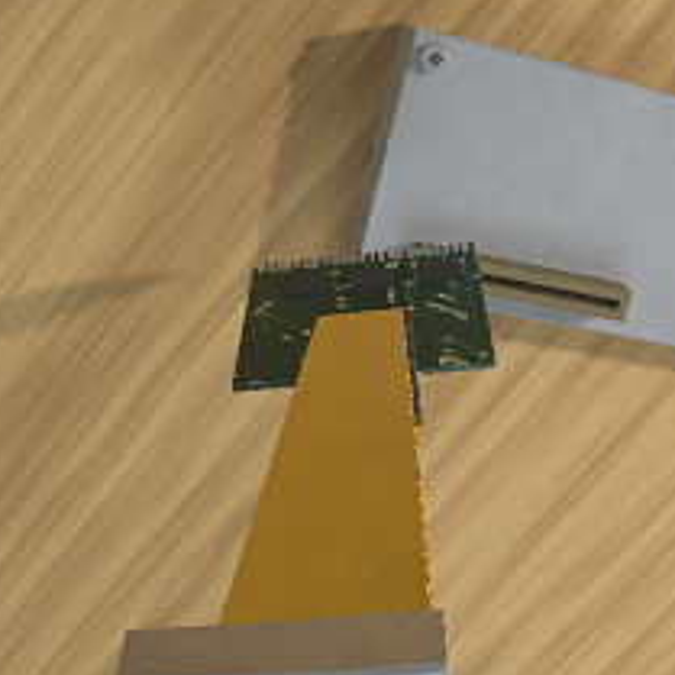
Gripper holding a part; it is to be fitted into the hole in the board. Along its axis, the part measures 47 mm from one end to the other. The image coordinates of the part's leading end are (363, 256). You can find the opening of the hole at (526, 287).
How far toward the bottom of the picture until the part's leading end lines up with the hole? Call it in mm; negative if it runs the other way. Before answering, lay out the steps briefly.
Leading end at (363, 256), hole at (526, 287)
Gap along the axis ≈ 8.5 mm
Pushed straight in, it lands at (357, 245)
Its miss has a component of 49.9 px toward the top of the picture
Scale that way ≈ 4.16 px/mm
Offset = 49.9 / 4.16 = 12.0 mm
Answer: +12.0

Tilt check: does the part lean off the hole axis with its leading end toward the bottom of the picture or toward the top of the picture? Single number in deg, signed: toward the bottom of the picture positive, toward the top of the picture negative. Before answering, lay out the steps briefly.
Leading end at (363, 256)
20 mm back along its center line: (363, 302)
If it were straight, that would be at (378, 285)
The difference has a component of 16.6 px toward the bottom of the picture
At about 4.72 px/mm, that's 16.6 / 4.72 = 3.5 mm
Its tail end leans asin(3.5 / 20) = 10° that way, so its leading end points toward the top of the picture
Answer: -10

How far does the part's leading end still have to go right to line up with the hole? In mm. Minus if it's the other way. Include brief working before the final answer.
Leading end at (363, 256), hole at (526, 287)
Gap along the axis ≈ 8.5 mm
Pushed straight in, it lands at (357, 245)
Its miss has a component of 171.2 px left
Scale that way ≈ 4.27 px/mm
Offset = 171.2 / 4.27 = 40.1 mm
Answer: +40.1

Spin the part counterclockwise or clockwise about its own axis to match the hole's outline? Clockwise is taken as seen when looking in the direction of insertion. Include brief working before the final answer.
Across its leading end, its midline runs from (256, 267) to (471, 245)
Matched to the hole, that would run from (257, 232) to (466, 280)
So it's rolled about 21° counterclockwise
Answer: clockwise

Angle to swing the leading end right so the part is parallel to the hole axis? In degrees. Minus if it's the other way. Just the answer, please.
-9
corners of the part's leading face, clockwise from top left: (255, 264), (471, 242), (471, 248), (257, 270)
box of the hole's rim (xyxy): [427, 263, 620, 310]
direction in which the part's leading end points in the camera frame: [0.00, -0.54, 0.84]
